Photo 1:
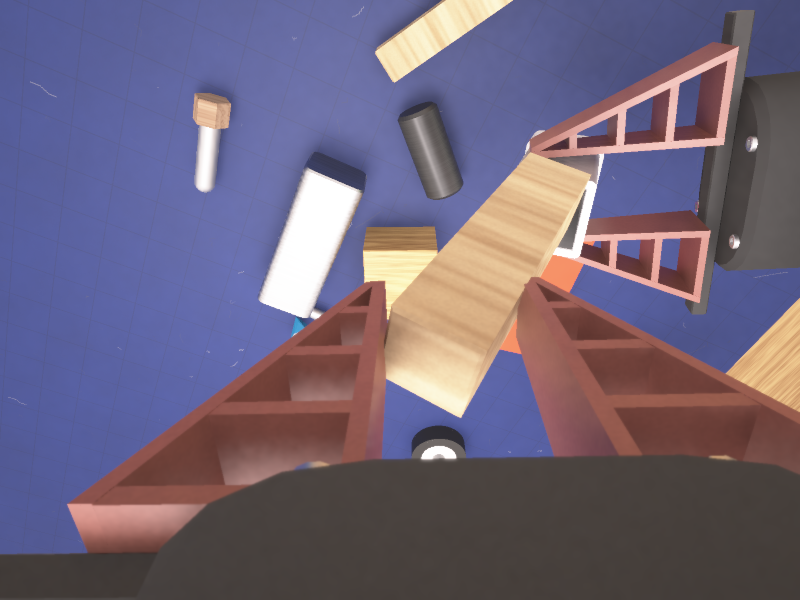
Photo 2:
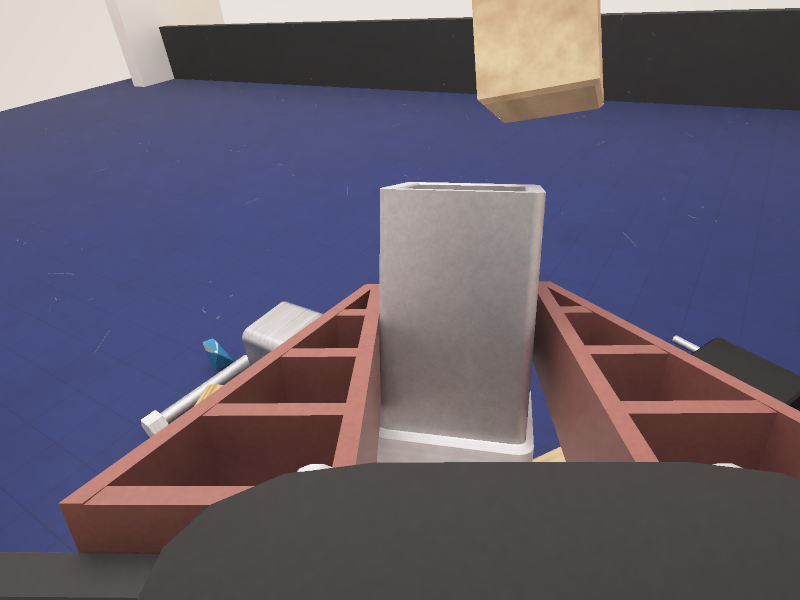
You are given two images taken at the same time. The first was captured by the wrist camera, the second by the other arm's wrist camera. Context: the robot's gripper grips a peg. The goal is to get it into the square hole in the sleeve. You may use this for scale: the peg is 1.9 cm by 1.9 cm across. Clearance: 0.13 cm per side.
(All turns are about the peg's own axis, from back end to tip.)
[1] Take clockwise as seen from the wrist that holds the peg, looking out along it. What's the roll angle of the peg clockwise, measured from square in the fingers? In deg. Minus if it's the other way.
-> 13
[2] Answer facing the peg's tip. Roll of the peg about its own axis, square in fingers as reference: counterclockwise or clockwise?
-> Counterclockwise
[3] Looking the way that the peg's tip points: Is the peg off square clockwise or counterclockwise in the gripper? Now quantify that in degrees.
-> Clockwise, 13°
